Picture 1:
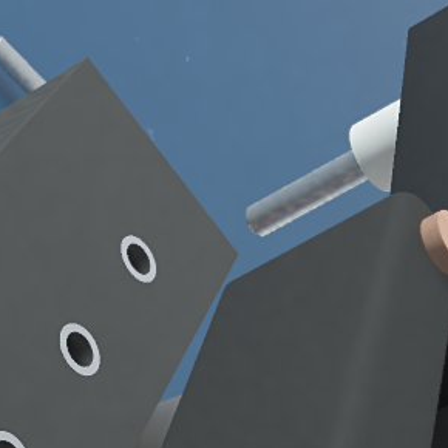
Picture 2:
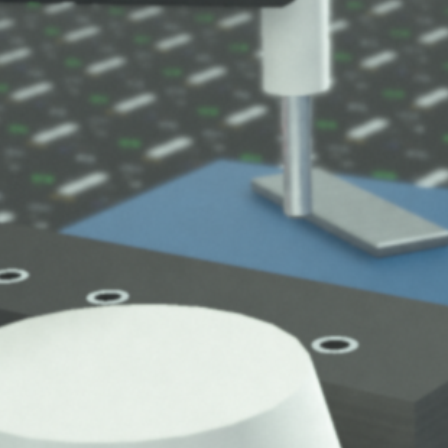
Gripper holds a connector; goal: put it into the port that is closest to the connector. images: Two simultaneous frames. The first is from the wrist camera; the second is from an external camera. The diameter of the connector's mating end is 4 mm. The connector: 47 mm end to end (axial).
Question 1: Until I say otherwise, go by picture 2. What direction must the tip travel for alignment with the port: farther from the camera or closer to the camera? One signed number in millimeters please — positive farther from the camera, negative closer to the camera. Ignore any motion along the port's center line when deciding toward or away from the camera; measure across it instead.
-1.1
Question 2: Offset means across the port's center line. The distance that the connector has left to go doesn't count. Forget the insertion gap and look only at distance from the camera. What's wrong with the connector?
Too far from the camera.
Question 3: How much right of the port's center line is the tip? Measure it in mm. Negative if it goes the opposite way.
-4.7
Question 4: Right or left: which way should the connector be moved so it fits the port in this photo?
right
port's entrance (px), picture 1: (138, 259)
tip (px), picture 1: (252, 223)
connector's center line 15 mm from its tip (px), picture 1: (352, 168)
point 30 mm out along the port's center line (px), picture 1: (325, 155)
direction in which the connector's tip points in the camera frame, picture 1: [-0.83, 0.46, 0.32]
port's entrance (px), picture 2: (334, 345)
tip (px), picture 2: (298, 215)
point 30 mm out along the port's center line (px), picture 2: (332, 138)
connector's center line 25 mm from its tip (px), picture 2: (295, 36)
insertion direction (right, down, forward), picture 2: [0.06, 0.93, 0.35]
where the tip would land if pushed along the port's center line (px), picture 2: (301, 343)
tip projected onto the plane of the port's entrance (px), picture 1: (134, 287)
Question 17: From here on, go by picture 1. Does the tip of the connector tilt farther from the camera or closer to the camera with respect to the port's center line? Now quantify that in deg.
0°
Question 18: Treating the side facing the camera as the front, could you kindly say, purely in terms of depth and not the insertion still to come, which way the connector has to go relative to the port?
Toward the back
